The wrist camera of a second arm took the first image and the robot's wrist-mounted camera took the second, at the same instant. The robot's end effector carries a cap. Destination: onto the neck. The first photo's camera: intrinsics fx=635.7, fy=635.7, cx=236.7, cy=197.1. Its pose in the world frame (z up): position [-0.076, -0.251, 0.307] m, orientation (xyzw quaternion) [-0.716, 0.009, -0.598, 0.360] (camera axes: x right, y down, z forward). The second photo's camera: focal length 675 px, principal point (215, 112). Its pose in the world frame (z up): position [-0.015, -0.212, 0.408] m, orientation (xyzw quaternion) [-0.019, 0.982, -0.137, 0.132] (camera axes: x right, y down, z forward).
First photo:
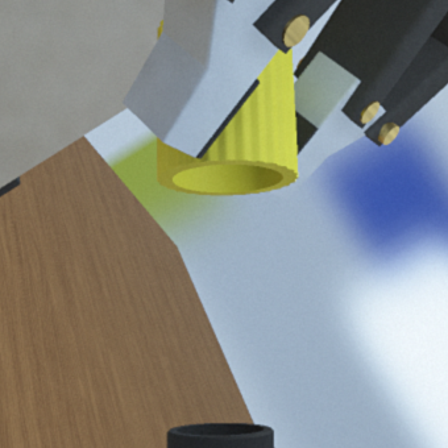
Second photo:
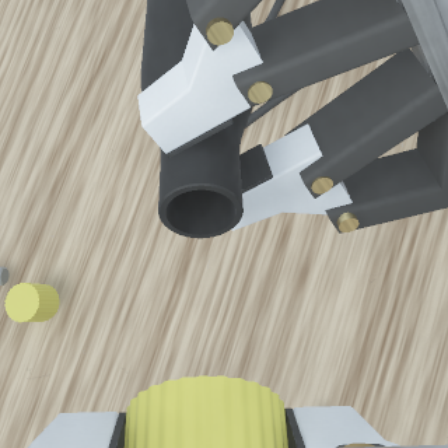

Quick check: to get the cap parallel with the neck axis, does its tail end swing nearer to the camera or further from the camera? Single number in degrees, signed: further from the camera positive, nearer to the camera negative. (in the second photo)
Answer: -1

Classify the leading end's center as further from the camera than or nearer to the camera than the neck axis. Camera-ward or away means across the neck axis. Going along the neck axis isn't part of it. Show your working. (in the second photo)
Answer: The second photo: leading end at (205, 412), neck at (200, 213)
The first photo: leading end at (227, 179), neck at (220, 429)
Let g be the gap along the axis, d the offset away from the second photo's camera, and s the offset to the right in the second photo
s ≈ 0.4 mm
In the second photo it looks 29.0 mm out along the axis: 0.77 g + 0.63 d = 29.0
In the first photo it looks 1.5 mm across the axis (right is positive): -0.87 d - 0.48 s = 1.5
Solving: g = 39.3 mm, d = -1.9 mm
Answer: Nearer
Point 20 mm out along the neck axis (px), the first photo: (219, 297)
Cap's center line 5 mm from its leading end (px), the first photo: (227, 150)
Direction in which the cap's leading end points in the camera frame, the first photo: [0.03, 0.97, -0.23]
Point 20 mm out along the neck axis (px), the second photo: (202, 305)
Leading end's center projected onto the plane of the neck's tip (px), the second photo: (202, 206)
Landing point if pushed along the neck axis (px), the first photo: (230, 430)

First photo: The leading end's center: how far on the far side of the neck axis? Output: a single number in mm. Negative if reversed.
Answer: -1.2

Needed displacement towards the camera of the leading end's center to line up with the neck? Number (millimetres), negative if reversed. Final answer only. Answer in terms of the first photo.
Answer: -1.2
